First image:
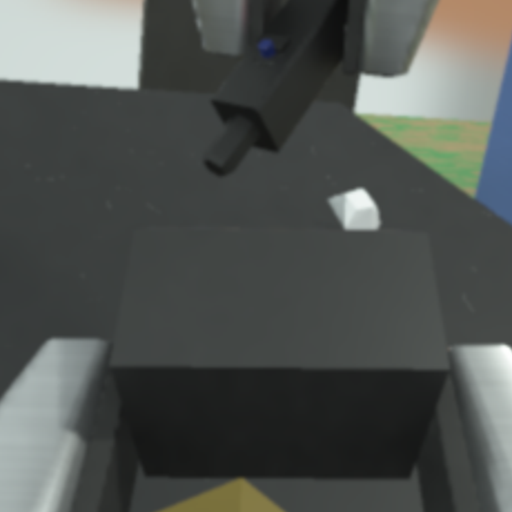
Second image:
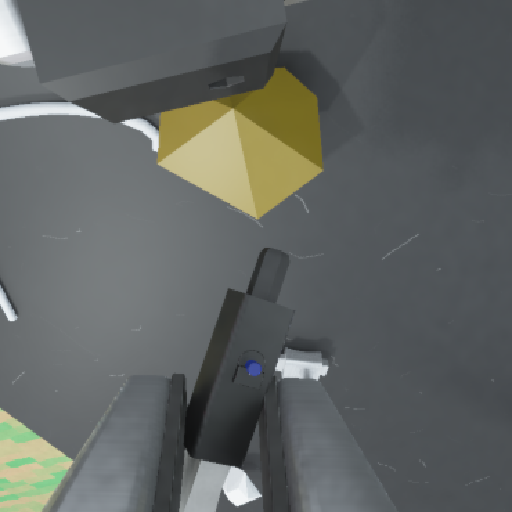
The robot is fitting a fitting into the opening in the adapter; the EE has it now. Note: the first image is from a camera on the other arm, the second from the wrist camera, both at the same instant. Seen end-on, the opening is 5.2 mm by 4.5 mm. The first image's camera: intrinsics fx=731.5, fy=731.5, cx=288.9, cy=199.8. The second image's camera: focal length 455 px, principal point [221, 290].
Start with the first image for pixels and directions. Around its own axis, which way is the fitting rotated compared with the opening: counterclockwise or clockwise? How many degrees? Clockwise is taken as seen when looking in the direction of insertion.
20° clockwise
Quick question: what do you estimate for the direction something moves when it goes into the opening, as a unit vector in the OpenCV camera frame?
[0.00, 0.74, -0.67]
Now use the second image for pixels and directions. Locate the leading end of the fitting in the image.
[276, 251]
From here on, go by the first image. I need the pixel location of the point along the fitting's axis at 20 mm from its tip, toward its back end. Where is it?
[289, 65]
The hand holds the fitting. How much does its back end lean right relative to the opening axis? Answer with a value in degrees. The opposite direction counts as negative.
28
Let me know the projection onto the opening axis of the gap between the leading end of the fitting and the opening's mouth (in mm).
23.7
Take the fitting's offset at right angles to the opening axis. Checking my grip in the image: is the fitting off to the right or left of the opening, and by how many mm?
Left, 1.8 mm
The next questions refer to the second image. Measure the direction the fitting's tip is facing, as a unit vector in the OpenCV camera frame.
[0.32, -0.95, 0.00]
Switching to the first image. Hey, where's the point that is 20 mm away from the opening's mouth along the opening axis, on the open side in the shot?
[230, 152]
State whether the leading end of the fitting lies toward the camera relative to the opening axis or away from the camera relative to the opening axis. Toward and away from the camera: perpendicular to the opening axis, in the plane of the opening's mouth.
Away
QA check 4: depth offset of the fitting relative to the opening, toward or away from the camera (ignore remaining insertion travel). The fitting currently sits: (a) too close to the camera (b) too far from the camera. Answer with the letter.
b
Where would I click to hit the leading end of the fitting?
[214, 168]
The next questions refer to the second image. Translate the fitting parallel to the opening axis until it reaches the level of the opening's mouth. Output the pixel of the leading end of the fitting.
[246, 88]
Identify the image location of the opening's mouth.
[226, 82]
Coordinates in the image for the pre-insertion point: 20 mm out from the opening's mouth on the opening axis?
[256, 235]
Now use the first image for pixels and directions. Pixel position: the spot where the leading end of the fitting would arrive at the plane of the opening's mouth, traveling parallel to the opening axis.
[199, 319]
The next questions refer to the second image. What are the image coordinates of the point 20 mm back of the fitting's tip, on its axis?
[234, 374]
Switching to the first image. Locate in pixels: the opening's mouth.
[220, 285]
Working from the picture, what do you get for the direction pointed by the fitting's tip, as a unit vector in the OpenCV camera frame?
[-0.50, 0.76, -0.41]
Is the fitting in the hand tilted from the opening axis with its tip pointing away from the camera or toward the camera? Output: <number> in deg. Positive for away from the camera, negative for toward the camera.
18
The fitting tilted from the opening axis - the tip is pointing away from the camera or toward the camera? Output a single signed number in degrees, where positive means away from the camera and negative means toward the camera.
18
